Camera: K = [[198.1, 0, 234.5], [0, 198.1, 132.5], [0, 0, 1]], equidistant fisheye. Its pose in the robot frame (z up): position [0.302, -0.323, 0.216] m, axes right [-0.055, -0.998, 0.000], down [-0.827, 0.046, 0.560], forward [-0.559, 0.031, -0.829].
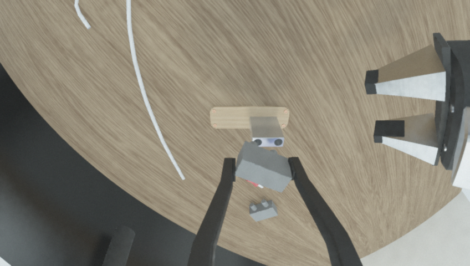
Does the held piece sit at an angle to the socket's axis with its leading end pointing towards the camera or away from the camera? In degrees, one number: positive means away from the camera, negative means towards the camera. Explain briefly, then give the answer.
If it were straight, the held piece would be seen about 39° from end-on
It's seen about 30° from end-on
Its back end leans 39 - 30 = 9° towards the camera, so its leading end points away from the camera
Answer: 9
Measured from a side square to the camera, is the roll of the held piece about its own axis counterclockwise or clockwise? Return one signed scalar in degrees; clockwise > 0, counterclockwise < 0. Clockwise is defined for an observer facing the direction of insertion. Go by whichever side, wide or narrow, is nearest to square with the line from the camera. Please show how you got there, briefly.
Across its leading end, its midline runs from x=249, y=143 to x=276, y=154
Square to the camera, that would run from x=247, y=149 to x=278, y=148
So it's rolled about 26° clockwise
Answer: 26
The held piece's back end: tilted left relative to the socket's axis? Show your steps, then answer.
Leading end at x=263, y=148
30 mm back along its center line: x=263, y=166
If it were straight, that would be at x=266, y=169
The difference has a component of 2.7 px left
At about 1.14 px/mm, that's 2.7 / 1.14 = 2.4 mm
Its back end leans asin(2.4 / 30) = 5° that way, so its leading end points right
Answer: yes
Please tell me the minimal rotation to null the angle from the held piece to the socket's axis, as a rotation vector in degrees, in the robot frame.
[6, -9, 0]
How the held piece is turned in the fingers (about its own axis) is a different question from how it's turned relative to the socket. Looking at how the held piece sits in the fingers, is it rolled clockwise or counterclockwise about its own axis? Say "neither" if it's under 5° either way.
clockwise
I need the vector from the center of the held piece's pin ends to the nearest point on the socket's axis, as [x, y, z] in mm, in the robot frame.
[-0.8, -6.7, 0.0]
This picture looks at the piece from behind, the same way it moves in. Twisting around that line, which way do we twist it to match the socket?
Counterclockwise.
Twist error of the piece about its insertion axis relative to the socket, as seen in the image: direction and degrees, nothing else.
clockwise 21°
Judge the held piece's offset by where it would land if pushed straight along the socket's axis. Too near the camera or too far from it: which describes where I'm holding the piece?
Too near the camera.
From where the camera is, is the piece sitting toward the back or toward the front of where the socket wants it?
front
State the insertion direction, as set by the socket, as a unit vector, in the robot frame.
[0.00, 0.00, -1.00]
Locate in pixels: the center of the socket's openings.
x=268, y=142
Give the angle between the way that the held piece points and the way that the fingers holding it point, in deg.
10
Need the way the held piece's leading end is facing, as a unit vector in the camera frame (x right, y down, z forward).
[0.12, -0.43, 0.90]
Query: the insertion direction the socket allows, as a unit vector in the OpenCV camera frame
[0.00, -0.56, 0.83]
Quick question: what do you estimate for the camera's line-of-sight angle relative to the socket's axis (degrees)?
38
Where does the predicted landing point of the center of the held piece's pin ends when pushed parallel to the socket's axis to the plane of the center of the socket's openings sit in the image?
x=261, y=142
